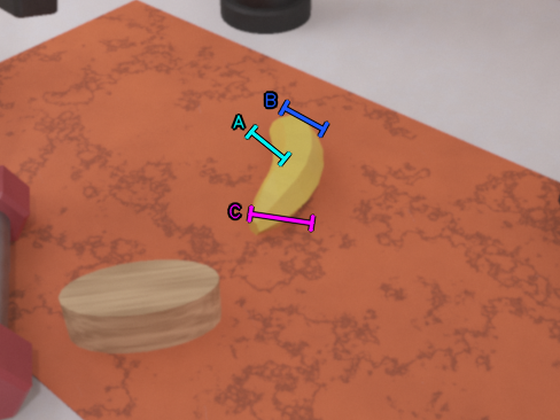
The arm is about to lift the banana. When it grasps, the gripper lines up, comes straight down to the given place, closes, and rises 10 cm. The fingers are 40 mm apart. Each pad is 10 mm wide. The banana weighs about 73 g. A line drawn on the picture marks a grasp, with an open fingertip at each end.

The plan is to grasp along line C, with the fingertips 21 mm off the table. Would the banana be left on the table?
Yes
